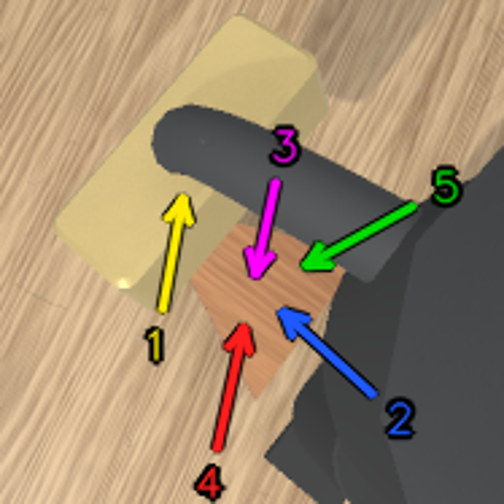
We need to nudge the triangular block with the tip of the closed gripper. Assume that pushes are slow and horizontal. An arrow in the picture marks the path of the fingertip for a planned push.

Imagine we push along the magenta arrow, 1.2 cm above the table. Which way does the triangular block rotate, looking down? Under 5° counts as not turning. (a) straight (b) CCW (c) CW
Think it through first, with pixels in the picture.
The push goes from (275, 182) to (255, 274).
In the picture, it goes mostly down.
The center of mass is at (253, 284).
The push's line passes through the center of mass.
Pushing down, through the center of mass, slides it with almost no turn.
Answer: a
